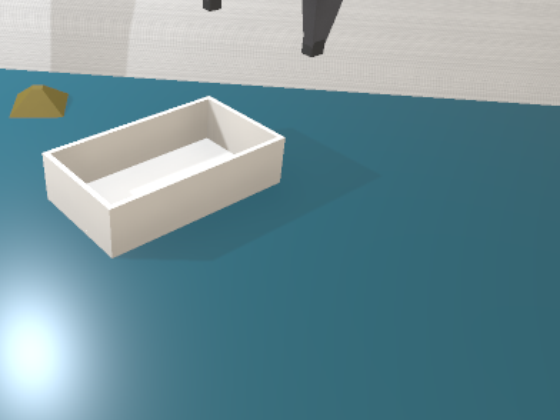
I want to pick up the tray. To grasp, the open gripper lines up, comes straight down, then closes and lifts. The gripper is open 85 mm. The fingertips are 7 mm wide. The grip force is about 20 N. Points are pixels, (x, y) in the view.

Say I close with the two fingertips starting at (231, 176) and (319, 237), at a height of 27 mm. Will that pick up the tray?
No.
